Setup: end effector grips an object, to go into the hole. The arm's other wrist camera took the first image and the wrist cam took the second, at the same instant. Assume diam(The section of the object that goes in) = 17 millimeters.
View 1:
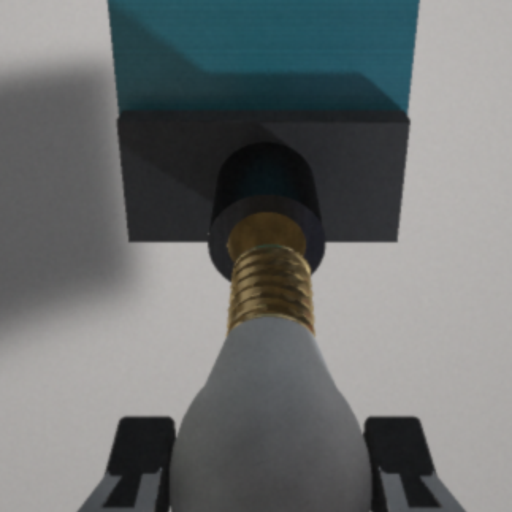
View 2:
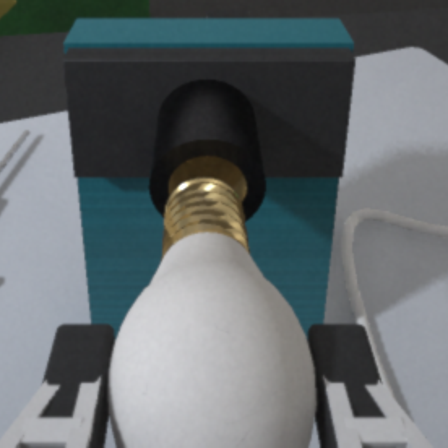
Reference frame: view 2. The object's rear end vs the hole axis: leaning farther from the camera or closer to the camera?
Closer
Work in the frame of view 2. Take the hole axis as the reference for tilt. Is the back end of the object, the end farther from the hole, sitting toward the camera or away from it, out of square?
Toward the camera
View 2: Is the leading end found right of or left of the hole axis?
Left
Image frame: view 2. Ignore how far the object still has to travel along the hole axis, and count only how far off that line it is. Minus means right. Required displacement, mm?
-0.9 mm
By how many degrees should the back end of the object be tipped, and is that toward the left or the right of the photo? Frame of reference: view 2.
2°, toward the left.
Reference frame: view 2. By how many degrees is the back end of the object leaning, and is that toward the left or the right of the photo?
2°, toward the right.
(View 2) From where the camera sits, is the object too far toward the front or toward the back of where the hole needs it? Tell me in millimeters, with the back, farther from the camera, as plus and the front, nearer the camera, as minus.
-0.7 mm
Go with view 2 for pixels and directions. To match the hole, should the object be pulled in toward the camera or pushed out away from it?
Pushed out
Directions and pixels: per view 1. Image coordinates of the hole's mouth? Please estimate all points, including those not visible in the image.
(266, 245)
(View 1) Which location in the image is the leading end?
(271, 270)
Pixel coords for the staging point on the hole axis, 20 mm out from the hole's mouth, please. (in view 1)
(268, 317)
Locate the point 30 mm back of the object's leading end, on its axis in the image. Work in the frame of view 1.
(270, 427)
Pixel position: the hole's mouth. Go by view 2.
(207, 188)
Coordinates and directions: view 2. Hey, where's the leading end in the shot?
(203, 210)
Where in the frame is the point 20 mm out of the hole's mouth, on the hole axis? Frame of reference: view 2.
(208, 266)
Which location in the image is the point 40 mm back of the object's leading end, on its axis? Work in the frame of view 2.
(213, 409)
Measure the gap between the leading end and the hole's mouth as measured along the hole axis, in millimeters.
7.1 mm
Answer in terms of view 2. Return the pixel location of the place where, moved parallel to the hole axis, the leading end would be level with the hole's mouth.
(203, 185)
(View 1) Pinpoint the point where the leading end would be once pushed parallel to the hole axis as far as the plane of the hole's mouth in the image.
(270, 248)
